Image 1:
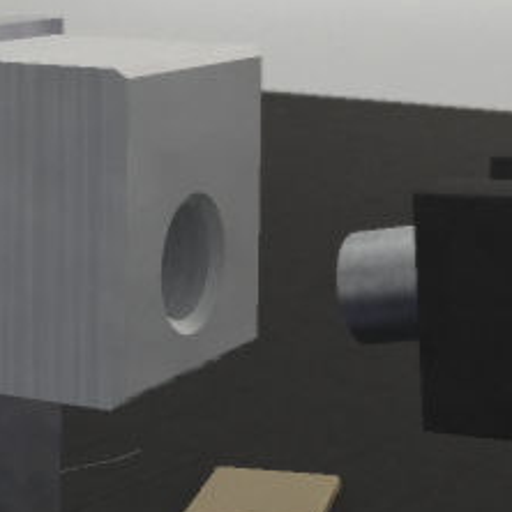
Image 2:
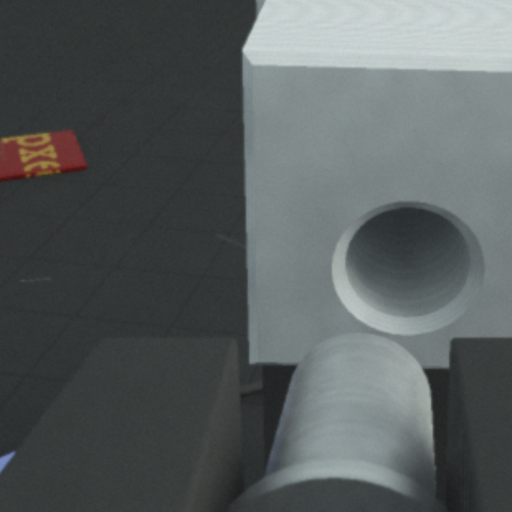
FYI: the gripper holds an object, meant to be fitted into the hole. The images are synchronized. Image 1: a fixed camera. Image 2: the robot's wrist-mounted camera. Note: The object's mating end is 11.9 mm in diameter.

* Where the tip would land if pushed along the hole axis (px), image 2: [363, 266]
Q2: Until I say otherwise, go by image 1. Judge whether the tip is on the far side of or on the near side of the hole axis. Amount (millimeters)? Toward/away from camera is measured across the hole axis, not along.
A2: 4.7 mm to the near side
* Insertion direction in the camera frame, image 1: [-0.89, -0.05, 0.44]
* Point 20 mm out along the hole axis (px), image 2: [414, 387]
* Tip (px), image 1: [362, 288]
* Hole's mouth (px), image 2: [408, 270]
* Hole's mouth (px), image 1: [193, 263]
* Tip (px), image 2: [359, 400]
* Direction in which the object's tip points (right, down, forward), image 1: [-0.86, 0.15, 0.48]
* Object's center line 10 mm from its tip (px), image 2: [352, 461]
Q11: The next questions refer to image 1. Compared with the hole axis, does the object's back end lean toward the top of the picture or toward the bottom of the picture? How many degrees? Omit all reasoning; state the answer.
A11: 11.3° up
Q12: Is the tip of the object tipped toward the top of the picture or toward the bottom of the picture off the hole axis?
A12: Down
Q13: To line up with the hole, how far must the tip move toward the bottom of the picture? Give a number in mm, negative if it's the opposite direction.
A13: -0.8
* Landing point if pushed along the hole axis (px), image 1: [174, 268]
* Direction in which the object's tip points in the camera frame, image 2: [0.03, -0.15, 0.99]
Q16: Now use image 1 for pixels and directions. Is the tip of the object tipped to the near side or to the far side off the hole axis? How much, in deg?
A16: 4.5° to the far side
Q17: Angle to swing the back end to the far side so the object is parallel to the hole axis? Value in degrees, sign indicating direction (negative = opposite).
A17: 4.5
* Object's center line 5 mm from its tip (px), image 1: [405, 284]
